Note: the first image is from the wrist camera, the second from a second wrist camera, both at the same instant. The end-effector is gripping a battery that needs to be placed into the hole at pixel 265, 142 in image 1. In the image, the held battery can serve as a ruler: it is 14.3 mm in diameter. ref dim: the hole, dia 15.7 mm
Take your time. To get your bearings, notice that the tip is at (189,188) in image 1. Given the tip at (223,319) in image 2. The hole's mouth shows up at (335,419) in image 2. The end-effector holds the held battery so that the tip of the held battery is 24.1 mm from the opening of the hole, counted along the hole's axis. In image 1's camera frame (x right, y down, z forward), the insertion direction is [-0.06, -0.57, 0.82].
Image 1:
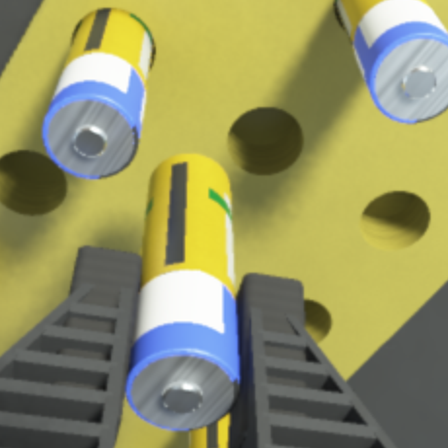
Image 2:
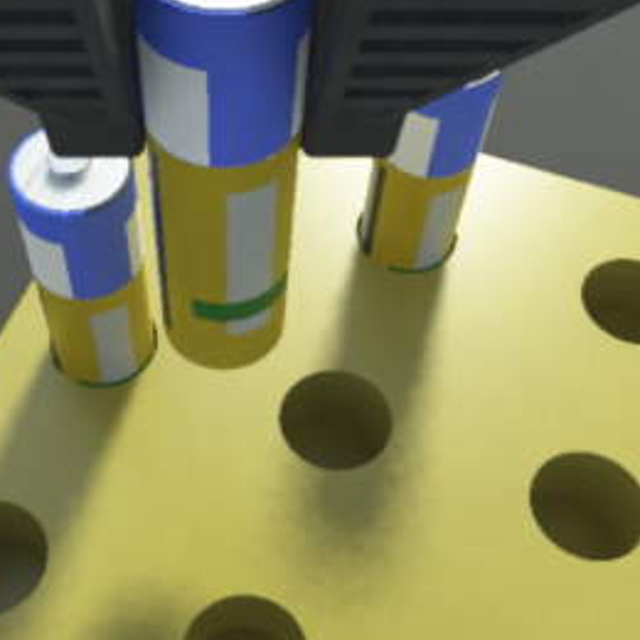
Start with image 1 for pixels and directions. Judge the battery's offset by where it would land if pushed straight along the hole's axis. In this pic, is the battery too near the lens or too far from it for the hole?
Too near

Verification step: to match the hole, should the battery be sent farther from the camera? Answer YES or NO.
YES

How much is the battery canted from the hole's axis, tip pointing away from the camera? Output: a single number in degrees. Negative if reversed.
0
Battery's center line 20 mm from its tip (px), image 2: (223,208)
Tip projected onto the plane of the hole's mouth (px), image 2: (224,418)
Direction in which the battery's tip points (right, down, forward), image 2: [-0.01, 0.52, 0.85]
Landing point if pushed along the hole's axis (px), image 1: (191,126)
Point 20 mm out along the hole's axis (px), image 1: (271,192)
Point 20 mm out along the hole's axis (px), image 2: (350,340)

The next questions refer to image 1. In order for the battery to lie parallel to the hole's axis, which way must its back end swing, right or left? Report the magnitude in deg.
0 deg
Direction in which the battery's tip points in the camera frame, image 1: [-0.06, -0.57, 0.82]
